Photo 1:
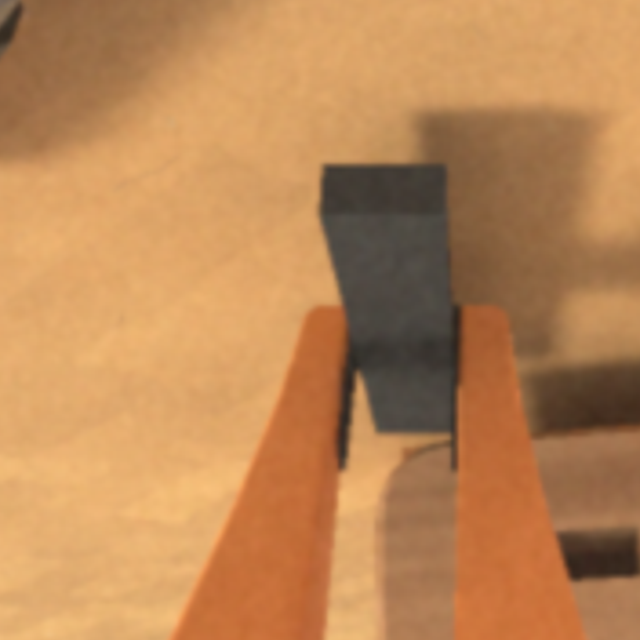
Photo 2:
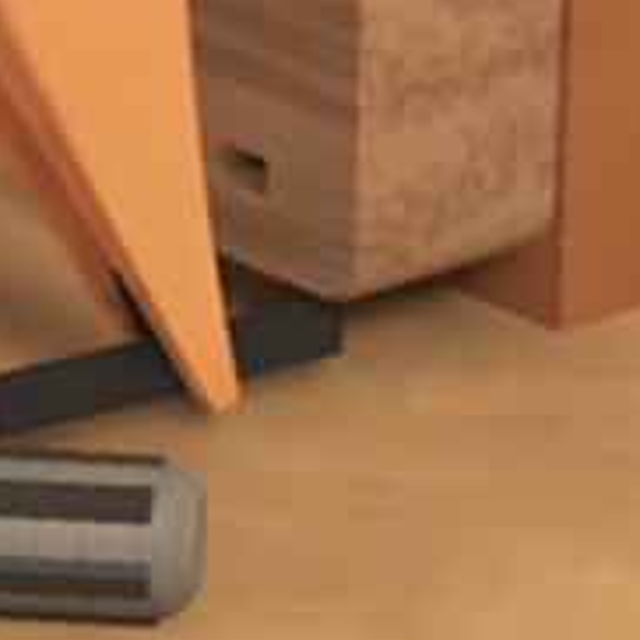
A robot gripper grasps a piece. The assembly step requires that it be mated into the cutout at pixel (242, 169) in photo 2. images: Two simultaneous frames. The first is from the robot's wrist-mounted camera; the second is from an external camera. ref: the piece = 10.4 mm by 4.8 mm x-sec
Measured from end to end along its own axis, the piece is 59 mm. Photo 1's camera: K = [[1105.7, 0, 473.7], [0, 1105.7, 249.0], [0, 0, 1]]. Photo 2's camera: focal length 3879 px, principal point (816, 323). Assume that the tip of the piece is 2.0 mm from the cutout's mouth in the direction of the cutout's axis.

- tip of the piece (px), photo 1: (416, 415)
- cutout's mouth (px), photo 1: (594, 553)
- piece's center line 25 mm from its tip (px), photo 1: (405, 343)
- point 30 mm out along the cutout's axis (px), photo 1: (591, 491)
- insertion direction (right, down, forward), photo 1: [0.11, 0.45, 0.89]
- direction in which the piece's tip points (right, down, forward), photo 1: [0.00, 0.45, 0.89]
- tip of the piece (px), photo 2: (323, 327)
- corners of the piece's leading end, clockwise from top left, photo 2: (304, 300), (344, 325), (342, 354), (302, 329)
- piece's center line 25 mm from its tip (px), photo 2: (181, 361)
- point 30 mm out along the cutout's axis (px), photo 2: (82, 211)
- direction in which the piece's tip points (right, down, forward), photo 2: [0.75, -0.20, 0.64]
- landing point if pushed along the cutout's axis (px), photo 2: (333, 324)
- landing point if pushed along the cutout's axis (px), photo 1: (418, 420)
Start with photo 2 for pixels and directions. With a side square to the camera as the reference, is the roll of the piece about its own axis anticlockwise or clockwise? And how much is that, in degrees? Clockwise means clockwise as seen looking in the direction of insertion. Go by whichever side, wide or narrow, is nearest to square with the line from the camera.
28.7 degrees clockwise
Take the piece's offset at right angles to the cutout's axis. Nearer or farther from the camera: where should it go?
farther
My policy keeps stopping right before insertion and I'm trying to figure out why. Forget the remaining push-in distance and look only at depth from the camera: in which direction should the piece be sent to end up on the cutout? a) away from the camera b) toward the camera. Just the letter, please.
a
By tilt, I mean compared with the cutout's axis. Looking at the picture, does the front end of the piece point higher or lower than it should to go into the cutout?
lower
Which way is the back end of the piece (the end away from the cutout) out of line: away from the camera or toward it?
Away from the camera
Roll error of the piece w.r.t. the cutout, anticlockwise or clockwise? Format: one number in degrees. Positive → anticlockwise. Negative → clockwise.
-2.8
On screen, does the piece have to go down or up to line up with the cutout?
Up
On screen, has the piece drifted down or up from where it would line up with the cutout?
Down
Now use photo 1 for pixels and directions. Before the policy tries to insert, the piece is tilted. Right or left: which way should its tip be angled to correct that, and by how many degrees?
Right, 5.8 degrees
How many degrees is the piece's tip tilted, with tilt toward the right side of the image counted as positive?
-5.8°
